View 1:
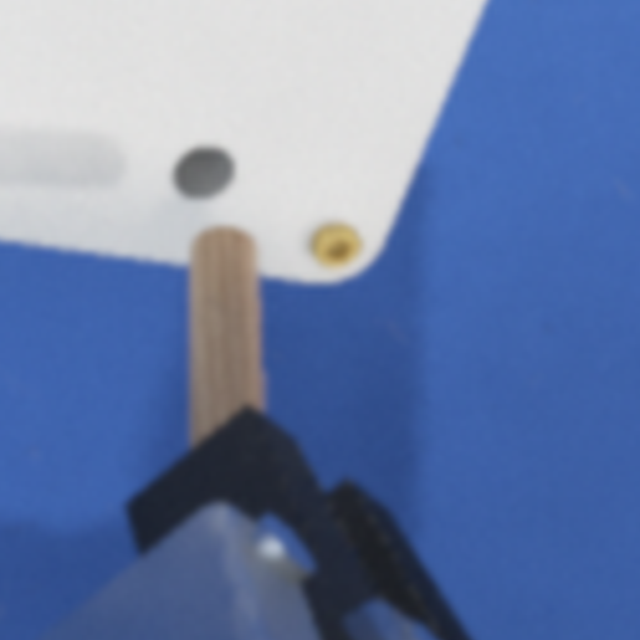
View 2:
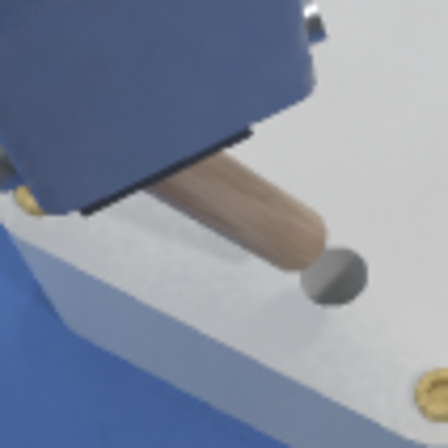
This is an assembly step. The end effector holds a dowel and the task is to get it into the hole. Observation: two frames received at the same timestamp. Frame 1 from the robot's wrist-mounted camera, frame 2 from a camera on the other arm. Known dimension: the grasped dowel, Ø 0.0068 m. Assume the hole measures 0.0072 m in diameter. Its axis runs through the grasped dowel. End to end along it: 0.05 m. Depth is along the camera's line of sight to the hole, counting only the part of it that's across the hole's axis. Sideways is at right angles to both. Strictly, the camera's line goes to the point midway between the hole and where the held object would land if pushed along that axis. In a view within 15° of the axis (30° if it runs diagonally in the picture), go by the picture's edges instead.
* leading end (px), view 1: (223, 245)
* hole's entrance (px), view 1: (203, 172)
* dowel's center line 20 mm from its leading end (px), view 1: (225, 392)
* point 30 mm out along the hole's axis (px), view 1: (295, 322)
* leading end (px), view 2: (297, 240)
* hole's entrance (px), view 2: (334, 276)
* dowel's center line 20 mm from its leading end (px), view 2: (188, 173)
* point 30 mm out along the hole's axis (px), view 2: (281, 116)
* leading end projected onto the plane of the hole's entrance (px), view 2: (316, 295)
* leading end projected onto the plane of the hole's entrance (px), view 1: (193, 193)
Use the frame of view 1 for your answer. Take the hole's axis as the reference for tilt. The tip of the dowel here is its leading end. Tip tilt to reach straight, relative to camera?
6.6° away from the camera.
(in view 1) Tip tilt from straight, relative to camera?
6.6° toward the camera.
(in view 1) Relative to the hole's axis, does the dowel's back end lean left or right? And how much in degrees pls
left, 20.2°
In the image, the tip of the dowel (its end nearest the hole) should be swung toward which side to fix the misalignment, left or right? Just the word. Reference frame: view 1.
left
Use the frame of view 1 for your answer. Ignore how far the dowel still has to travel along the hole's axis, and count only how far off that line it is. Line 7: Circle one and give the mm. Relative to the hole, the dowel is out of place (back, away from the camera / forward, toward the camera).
Back, away from the camera, 2 mm
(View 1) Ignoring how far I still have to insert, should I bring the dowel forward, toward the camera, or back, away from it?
I should bring it forward.
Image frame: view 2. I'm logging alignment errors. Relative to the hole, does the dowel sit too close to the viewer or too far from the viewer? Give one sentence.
It sits too close to the viewer.
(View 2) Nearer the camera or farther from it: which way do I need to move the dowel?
Farther from it.
